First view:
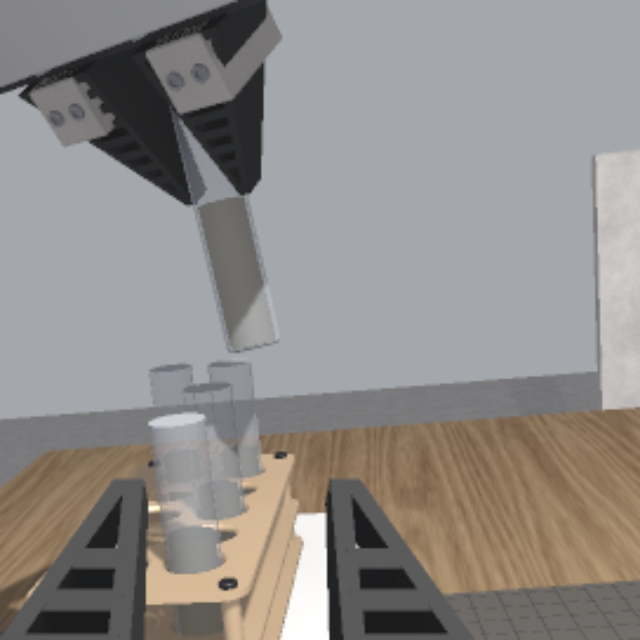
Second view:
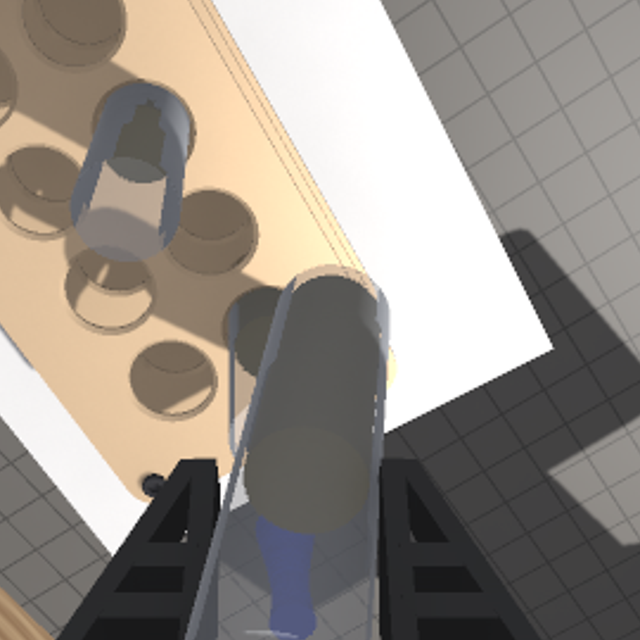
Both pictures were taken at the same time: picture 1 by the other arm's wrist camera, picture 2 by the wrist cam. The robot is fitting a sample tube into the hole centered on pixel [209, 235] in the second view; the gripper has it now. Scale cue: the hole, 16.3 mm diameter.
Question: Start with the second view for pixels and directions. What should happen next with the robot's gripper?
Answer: Swing the sample tube's tail end 9 deg right, pivoting on its leading end. Shift the sample tube 18 mm left and 8 mm away from the camera. Then slide it straight in.
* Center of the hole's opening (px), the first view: (209, 534)
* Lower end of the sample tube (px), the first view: (254, 347)
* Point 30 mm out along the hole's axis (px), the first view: (197, 437)
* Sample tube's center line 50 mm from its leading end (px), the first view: (213, 171)
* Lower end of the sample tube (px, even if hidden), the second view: (333, 314)
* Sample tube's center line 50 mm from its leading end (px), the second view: (297, 529)
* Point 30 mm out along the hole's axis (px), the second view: (206, 302)
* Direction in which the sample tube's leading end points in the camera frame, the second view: [0.10, -0.47, 0.88]
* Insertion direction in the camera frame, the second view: [-0.06, -0.47, 0.88]
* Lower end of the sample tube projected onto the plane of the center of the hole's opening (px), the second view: (307, 185)
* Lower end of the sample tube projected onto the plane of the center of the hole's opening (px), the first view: (274, 531)
